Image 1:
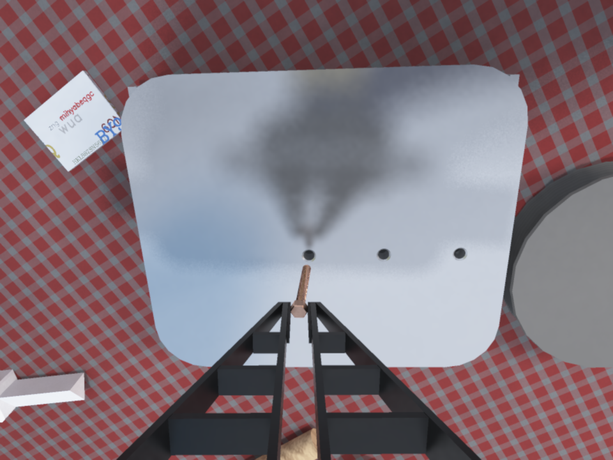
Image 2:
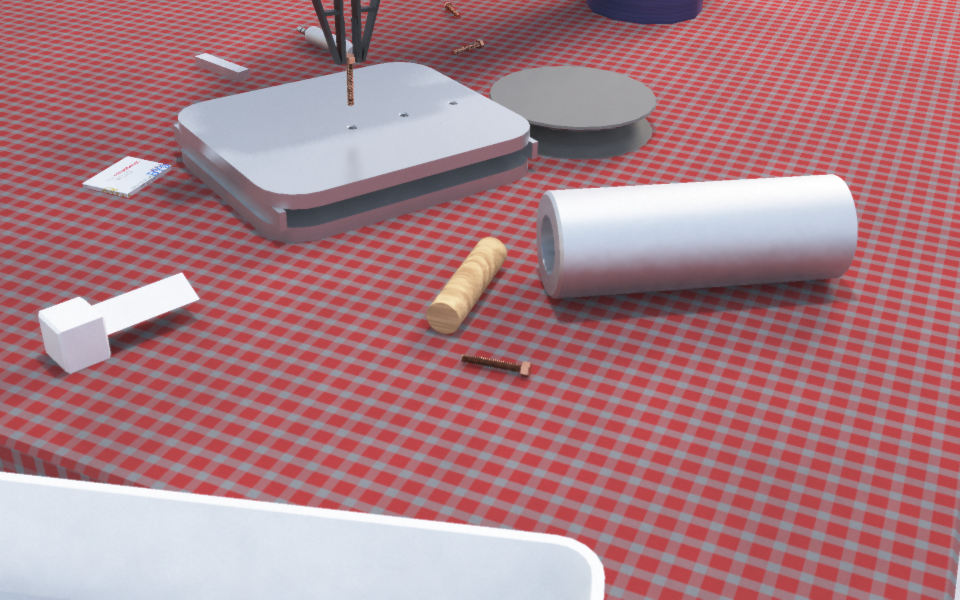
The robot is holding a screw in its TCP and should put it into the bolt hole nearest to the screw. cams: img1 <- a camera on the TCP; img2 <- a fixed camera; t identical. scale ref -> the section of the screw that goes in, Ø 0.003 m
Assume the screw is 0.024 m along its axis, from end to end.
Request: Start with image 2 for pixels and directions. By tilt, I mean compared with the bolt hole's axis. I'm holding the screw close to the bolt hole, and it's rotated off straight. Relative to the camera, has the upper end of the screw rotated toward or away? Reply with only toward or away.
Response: toward
